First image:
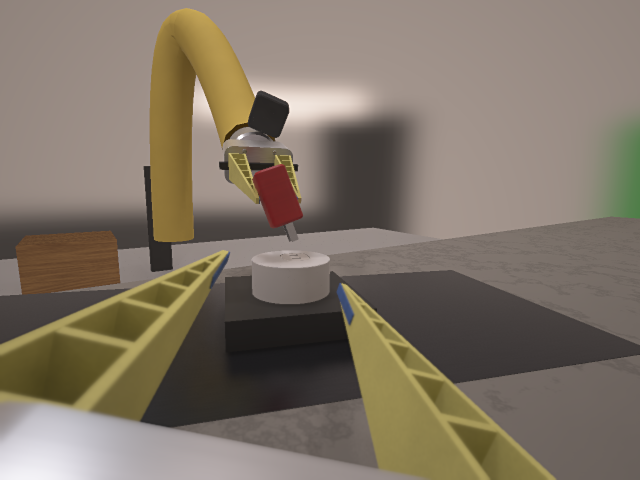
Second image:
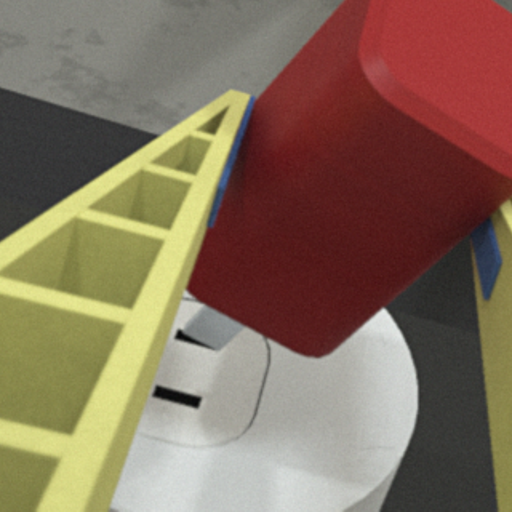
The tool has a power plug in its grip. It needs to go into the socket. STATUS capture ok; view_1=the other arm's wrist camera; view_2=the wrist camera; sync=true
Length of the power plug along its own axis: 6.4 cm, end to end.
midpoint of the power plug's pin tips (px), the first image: x=293, y=240
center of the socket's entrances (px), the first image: x=294, y=256
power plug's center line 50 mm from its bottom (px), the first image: x=273, y=186
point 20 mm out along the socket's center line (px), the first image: x=295, y=234
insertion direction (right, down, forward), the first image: [-0.02, 0.99, 0.17]
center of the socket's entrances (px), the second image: x=187, y=367
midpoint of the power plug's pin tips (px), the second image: x=212, y=305
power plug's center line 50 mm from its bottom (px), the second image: x=402, y=116
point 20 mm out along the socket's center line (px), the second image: x=216, y=272
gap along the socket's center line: 14.2 mm
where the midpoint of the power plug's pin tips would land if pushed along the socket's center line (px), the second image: x=192, y=372
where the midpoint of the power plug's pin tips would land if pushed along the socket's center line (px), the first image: x=293, y=256
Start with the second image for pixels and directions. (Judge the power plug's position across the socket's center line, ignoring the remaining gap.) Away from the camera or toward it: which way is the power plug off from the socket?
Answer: toward
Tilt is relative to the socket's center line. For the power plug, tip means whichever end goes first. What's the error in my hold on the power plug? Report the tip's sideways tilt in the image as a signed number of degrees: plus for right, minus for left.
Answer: -19°
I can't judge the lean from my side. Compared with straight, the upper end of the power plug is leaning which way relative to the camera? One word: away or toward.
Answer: toward
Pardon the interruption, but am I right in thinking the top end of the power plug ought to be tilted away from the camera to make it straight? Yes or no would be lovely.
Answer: Yes
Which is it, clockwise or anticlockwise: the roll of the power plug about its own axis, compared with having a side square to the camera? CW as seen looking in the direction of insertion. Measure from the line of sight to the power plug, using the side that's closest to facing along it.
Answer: anticlockwise
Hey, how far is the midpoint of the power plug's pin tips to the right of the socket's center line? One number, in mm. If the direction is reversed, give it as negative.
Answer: 0.9
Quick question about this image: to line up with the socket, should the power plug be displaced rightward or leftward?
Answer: It should be displaced leftward.
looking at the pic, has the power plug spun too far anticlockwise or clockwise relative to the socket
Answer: anticlockwise
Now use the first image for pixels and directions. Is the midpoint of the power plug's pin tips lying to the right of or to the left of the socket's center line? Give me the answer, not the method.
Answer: left
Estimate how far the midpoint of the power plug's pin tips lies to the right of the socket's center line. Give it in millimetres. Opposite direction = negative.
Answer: -1.0
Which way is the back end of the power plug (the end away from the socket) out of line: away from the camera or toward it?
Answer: Away from the camera
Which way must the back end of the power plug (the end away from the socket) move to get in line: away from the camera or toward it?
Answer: Toward it
